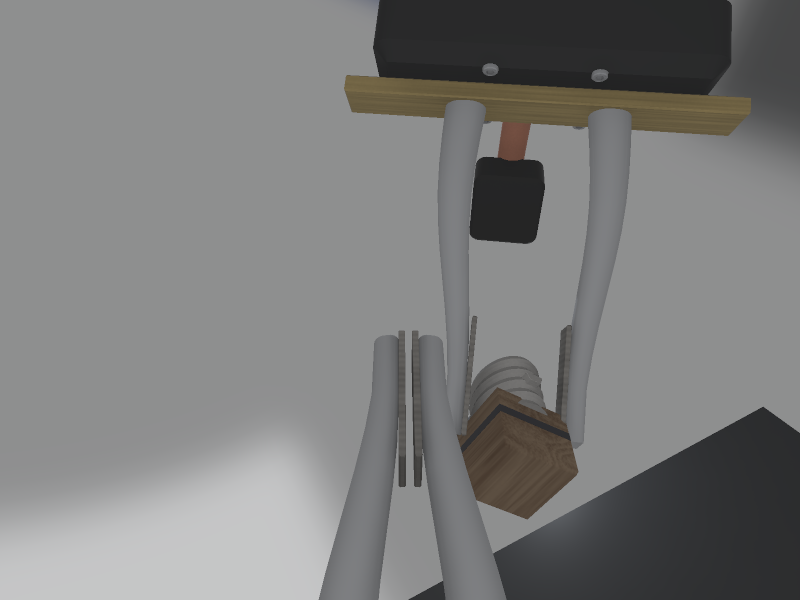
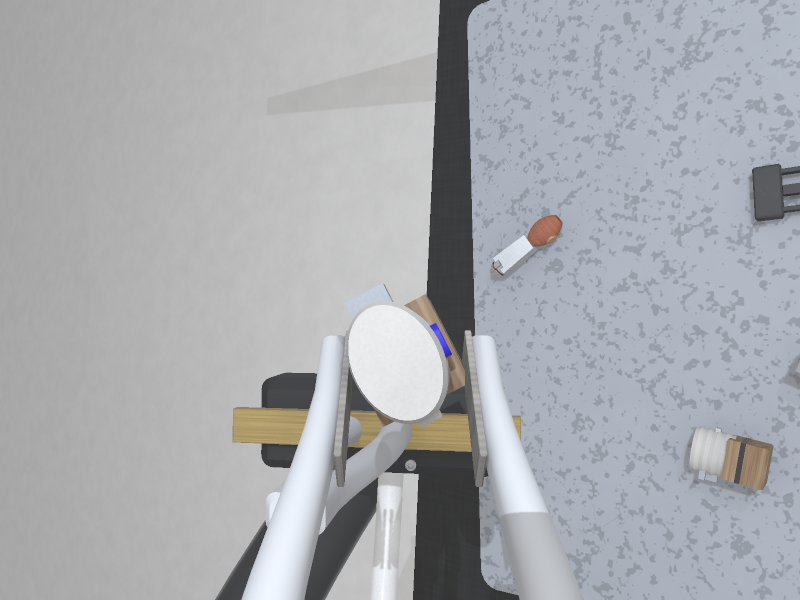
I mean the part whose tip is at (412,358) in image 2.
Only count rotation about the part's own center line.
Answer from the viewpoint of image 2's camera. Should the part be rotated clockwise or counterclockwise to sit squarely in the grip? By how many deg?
Clockwise, 27°
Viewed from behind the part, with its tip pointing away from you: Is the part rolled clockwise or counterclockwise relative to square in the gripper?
Counterclockwise
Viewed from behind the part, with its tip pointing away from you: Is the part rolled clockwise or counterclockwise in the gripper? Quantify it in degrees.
Counterclockwise, 27°
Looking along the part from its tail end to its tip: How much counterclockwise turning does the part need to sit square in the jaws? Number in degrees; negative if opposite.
-27
